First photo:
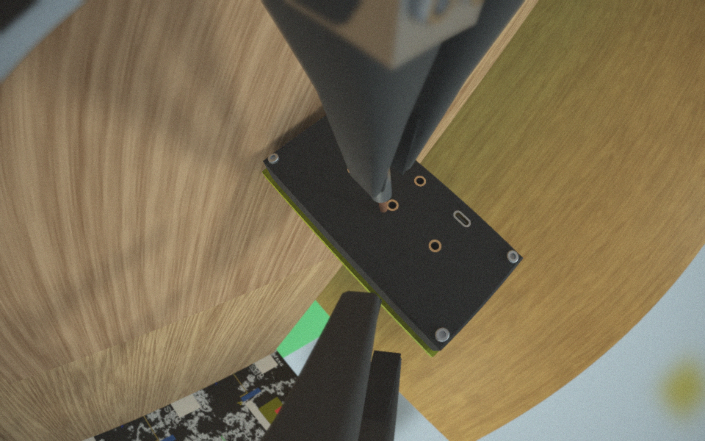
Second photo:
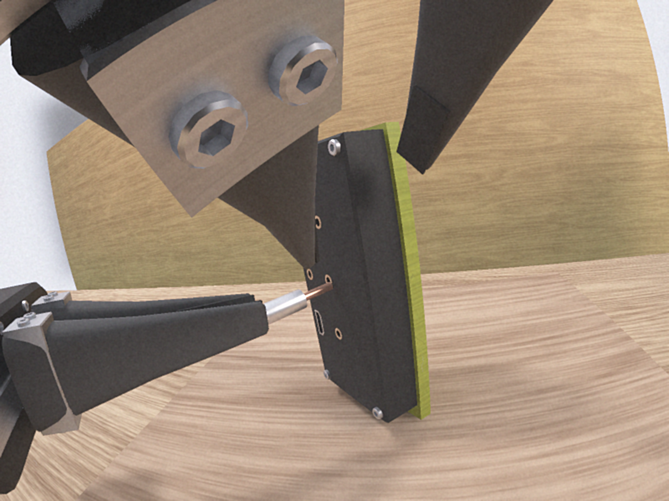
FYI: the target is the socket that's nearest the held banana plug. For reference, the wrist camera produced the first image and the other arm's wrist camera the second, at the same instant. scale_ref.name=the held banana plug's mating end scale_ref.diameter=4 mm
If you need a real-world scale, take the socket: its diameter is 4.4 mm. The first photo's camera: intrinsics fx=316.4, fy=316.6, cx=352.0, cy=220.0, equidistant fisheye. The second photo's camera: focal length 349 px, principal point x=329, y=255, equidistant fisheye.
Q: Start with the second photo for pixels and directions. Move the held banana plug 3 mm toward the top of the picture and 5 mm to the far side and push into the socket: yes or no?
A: No. Tilt the held banana plug's tail end 4° toward the top of the picture and 2° to the far side, pivoting on its tip. Then make that move, and guide it straight in.
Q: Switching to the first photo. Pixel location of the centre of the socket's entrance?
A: x=392, y=205
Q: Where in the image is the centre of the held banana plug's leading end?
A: x=383, y=209
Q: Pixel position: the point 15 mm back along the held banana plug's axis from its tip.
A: x=381, y=196
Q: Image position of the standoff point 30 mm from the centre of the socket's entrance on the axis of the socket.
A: x=395, y=175
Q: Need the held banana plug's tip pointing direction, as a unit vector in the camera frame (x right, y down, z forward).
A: [0.15, 0.39, 0.91]
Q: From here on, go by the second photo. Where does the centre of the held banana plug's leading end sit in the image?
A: x=331, y=285
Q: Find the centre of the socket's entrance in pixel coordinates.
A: x=328, y=280
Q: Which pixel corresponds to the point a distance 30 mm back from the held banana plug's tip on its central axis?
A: x=280, y=308
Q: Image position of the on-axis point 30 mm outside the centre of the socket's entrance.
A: x=276, y=298
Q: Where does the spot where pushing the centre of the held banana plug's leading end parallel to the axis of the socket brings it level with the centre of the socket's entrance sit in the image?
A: x=334, y=284
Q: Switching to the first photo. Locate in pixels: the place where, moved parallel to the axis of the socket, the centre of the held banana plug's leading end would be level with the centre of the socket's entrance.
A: x=383, y=210
